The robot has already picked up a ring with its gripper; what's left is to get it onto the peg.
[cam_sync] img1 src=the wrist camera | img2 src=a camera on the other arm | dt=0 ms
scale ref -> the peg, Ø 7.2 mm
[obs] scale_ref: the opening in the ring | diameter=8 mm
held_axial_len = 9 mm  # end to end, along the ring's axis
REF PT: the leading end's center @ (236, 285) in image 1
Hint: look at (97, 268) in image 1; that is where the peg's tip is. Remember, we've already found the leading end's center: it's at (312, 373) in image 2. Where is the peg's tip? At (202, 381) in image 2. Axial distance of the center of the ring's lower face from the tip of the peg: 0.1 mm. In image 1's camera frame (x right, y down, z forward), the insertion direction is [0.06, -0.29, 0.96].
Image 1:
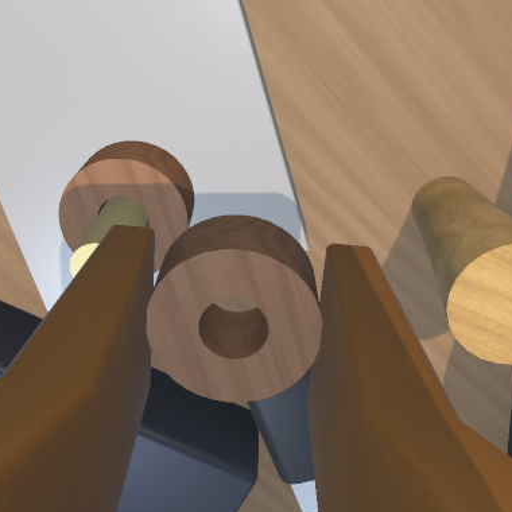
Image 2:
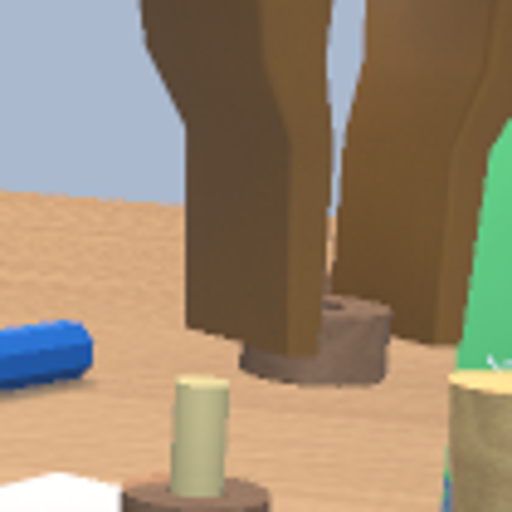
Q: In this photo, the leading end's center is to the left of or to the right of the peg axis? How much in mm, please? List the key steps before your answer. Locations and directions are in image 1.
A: Leading end at (236, 285), peg at (97, 268)
Gap along the axis ≈ 0.1 mm
Pushed straight on, it lands at (236, 284)
Its miss has a component of 138.6 px to the right
Scale that way ≈ 7.66 px/mm
Offset = 138.6 / 7.66 = 18.1 mm
Final answer: right, 18.1 mm
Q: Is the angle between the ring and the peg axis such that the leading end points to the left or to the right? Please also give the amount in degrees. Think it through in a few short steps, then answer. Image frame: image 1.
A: Leading end at (236, 285)
10 mm back along its center line: (233, 332)
If it were straight, that would be at (233, 332)
The difference has a component of 0.0 px to the right
At about 8.78 px/mm, that's 0.0 / 8.78 = 0.0 mm
Its back end leans asin(0.0 / 10) = 0° that way
Final answer: 0°
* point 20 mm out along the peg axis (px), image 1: (41, 371)
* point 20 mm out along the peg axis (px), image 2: (212, 228)
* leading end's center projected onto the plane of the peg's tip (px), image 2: (312, 374)
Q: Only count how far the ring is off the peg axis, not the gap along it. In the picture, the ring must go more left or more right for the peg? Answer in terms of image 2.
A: More left
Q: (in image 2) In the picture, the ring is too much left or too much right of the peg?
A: Too much right
